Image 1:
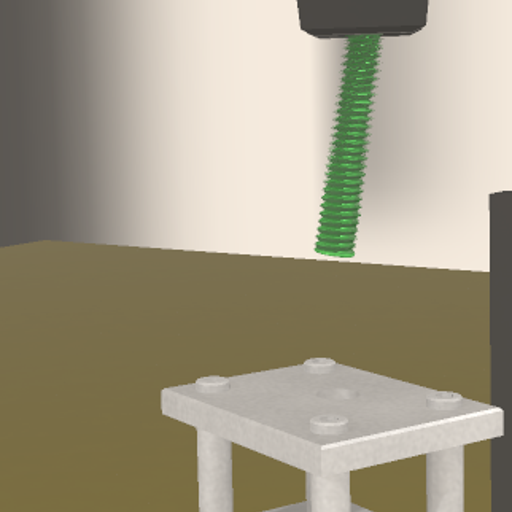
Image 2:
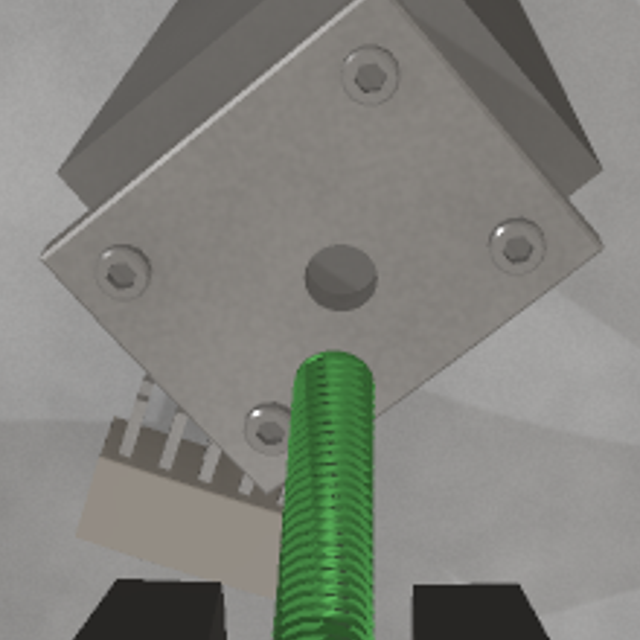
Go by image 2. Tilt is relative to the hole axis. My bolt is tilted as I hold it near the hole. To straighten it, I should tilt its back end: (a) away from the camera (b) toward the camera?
b
